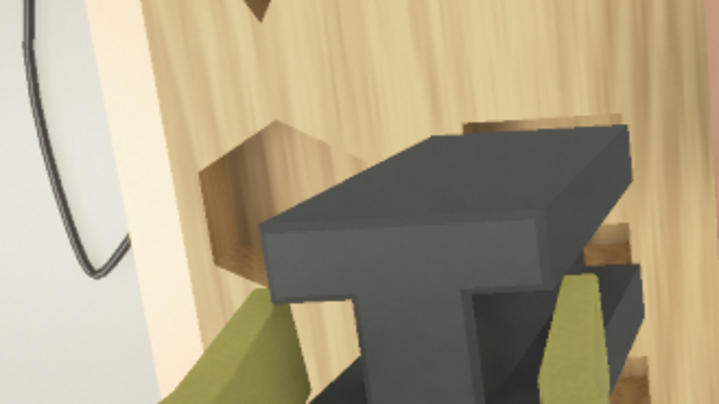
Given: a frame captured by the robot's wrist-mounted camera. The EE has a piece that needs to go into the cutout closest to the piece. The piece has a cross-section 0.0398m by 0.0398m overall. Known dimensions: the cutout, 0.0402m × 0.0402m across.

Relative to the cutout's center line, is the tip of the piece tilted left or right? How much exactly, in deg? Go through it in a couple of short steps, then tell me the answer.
Tip at [541, 226]
50 mm back along its center line: [485, 285]
If it were straight, that would be at [533, 291]
The difference has a component of 47.8 px left
At about 5.96 px/mm, that's 47.8 / 5.96 = 8.0 mm
Its rear end leans asin(8.0 / 50) = 9° that way, so its tip points right
Answer: Right, 9°
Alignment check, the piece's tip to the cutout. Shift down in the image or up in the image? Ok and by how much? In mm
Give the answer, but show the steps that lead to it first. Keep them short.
Tip at [541, 226], cutout at [549, 196]
Gap along the axis ≈ 73.0 mm
Pushed straight in, it lands at [548, 163]
Its miss has a component of 32.8 px up in the image
Scale that way ≈ 3.85 px/mm
Offset = 32.8 / 3.85 = 8.5 mm
Answer: Down, 8.5 mm
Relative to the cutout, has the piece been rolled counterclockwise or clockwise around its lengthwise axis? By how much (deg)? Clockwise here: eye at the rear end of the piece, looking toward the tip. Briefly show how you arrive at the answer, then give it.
Across its tip, its midline runs from [531, 135] to [550, 314]
Matched to the cutout, that would run from [533, 134] to [549, 314]
So it's rolled about 1° counterclockwise
Answer: Counterclockwise, 1°
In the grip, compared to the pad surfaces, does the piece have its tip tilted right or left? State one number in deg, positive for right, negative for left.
2
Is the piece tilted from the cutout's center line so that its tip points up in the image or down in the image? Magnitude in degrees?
Down, 1°
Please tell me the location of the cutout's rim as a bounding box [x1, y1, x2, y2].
[464, 114, 630, 276]
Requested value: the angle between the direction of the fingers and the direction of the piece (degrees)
15°
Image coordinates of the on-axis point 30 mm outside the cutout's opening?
[546, 221]
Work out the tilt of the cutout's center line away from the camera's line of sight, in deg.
12°
